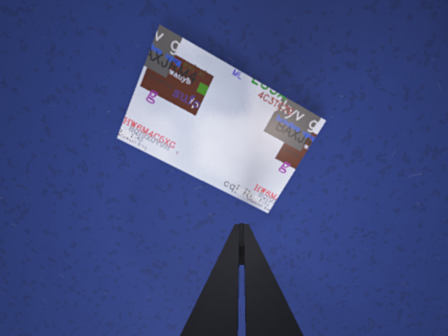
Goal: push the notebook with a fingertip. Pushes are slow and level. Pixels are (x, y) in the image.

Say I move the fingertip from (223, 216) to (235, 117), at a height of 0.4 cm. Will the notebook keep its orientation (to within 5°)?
No.
